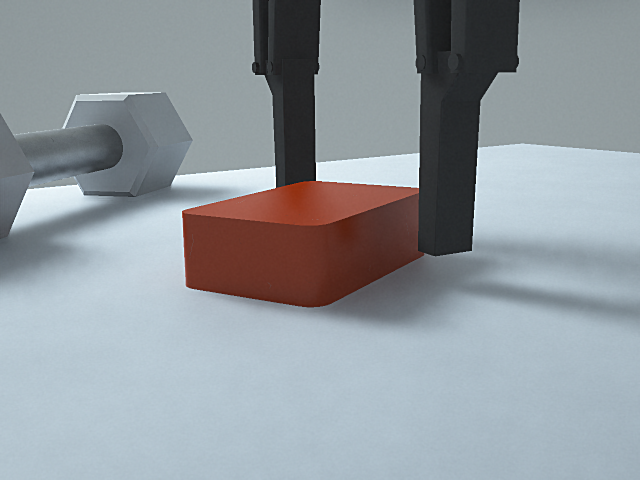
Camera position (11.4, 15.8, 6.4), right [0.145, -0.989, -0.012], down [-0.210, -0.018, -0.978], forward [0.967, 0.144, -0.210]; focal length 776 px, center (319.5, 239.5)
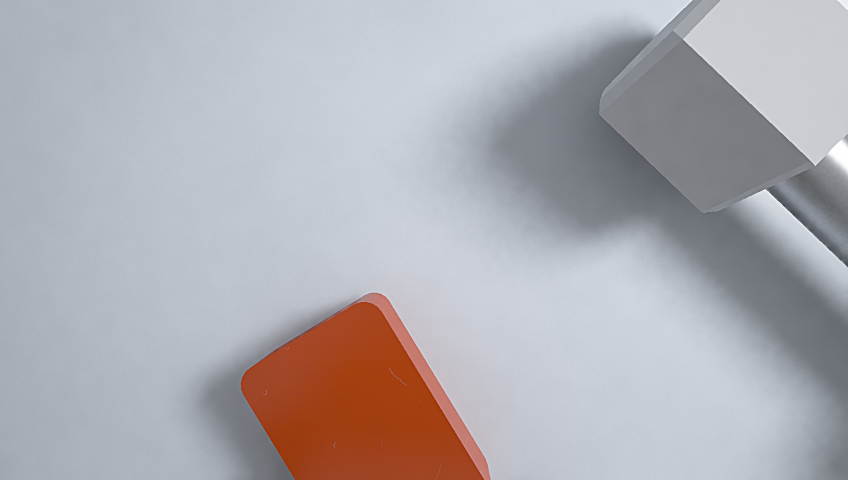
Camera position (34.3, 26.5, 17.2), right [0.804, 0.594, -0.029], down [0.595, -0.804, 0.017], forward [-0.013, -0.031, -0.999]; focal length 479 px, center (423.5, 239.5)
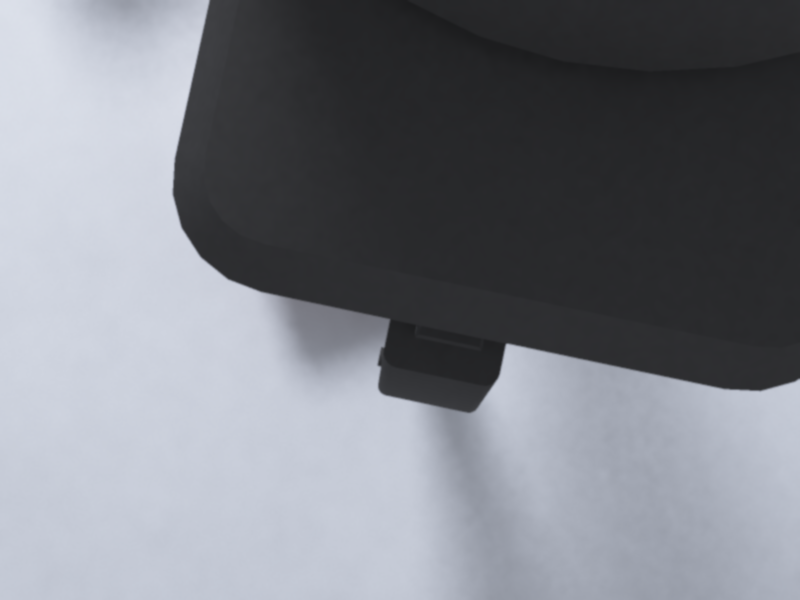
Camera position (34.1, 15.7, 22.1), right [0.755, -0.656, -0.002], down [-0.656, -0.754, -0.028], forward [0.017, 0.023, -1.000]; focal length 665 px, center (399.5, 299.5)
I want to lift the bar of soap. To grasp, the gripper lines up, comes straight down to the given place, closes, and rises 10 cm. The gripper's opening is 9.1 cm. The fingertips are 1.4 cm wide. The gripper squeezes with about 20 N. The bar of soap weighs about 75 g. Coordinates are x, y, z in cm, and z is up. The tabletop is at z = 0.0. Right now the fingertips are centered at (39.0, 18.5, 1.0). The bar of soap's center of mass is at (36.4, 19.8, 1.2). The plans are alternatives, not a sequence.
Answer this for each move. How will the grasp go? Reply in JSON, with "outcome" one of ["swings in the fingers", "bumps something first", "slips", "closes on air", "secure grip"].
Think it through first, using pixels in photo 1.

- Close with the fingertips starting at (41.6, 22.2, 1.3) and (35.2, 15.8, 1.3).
Open fingertips: (273, 204) and (434, 240)
Their height above the table: 1.3 cm
Way in: clear.
The fingers overlap it by 1.1 cm from their tips.
Width at the pads: 5.8 cm
Once gripped, the pads press on it about 10° from head-on.
Weight: about 75 g
Center of mass: (313, 234), 2.1 cm horizontally from the middle of where it's gripped
The pads can hold that.
Answer: {"outcome": "secure grip"}

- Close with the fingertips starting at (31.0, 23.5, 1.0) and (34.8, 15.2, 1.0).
Open fingertips: (149, 279) and (454, 254)
Their height above the table: 1.0 cm
Way in: clear.
The fingers overlap it by 1.4 cm from their tips.
They meet a corner or a slope.
That's too steep for friction to hold.
Answer: {"outcome": "slips"}

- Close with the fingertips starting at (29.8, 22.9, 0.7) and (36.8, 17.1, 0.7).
Open fingertips: (155, 302) and (395, 247)
Their height above the table: 0.7 cm
Way in: a finger hits the bar of soap at (397, 193).
Answer: {"outcome": "bumps something first"}
